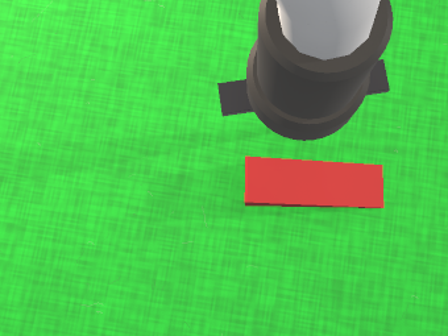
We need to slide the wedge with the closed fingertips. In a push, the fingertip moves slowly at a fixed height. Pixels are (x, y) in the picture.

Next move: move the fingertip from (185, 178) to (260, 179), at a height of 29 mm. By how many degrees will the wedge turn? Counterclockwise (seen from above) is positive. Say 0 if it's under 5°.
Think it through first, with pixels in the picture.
In the picture, it goes mostly right.
The center of mass is at (295, 183).
The push's line passes through the center of mass.
Pushing right, through the center of mass, slides it with almost no turn.
Answer: 0
